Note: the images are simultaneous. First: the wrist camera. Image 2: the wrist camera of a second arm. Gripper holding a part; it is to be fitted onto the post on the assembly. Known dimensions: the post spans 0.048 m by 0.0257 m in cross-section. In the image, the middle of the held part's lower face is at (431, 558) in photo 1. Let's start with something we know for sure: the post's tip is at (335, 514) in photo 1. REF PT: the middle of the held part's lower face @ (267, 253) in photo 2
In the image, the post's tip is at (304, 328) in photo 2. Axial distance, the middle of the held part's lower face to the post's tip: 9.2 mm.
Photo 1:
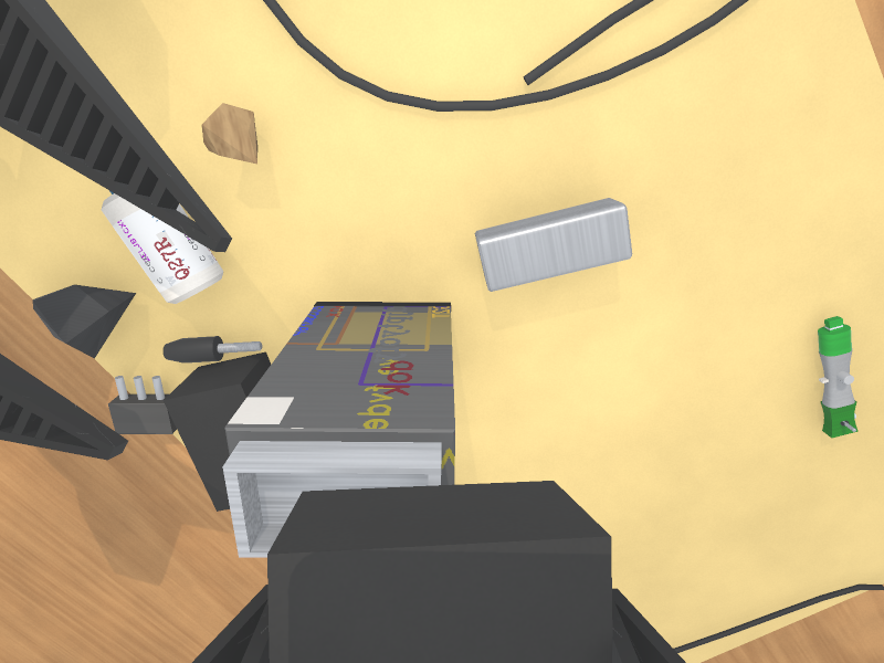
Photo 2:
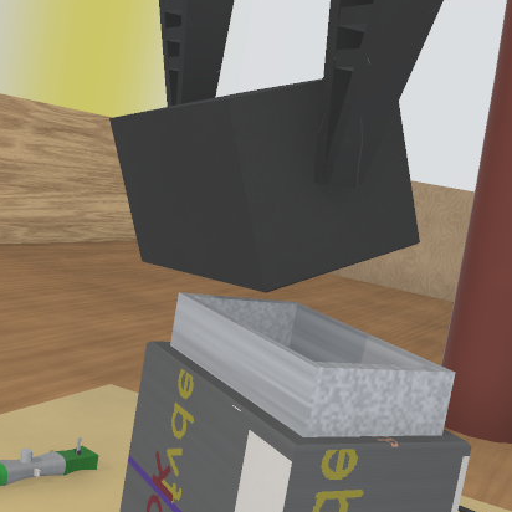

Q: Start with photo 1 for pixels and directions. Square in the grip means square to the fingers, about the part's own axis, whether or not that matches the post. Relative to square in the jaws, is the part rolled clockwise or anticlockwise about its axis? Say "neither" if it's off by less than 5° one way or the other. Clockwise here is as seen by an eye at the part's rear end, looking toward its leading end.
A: neither
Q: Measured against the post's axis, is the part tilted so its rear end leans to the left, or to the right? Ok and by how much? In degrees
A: right, 2°
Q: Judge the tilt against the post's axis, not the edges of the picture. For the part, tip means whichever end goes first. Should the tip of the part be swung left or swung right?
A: It should be swung right.
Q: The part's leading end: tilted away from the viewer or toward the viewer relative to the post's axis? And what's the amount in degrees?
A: away, 21°
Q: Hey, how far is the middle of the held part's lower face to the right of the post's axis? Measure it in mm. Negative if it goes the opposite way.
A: 22
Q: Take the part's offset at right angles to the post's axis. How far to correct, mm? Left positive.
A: 22 mm
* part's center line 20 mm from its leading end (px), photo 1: (439, 609)
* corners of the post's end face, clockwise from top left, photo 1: (222, 466), (441, 468), (440, 559), (238, 557)
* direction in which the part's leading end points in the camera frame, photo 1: [-0.08, -0.01, 1.00]
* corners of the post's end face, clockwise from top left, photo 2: (178, 292), (296, 302), (455, 372), (316, 367)
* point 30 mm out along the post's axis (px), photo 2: (337, 151)
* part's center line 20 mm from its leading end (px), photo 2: (247, 150)
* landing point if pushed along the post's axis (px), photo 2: (259, 300)
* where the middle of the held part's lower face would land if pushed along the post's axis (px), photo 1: (432, 527)
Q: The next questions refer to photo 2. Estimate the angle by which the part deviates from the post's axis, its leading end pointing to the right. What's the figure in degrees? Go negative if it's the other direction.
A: 20
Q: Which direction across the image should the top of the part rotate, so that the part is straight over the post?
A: Right
